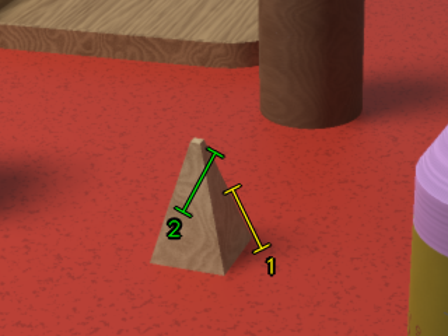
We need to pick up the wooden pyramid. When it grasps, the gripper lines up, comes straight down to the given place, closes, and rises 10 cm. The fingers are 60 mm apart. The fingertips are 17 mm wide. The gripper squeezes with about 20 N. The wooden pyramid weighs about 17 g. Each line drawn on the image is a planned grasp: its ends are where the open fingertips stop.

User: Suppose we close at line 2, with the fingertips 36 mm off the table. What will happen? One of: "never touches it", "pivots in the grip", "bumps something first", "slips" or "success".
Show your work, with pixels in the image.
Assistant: Open fingertips: [183, 211] and [215, 152]
Way in: clear.
The fingers overlap it by 20 mm from their tips.
Width at the pads: 17 mm
Once gripped, the pads press on it about 15° from head-on.
Weight: about 17 g
Center of mass: [200, 219], 0 mm horizontally from the middle of where it's gripped
The pads can hold that.
Answer: success
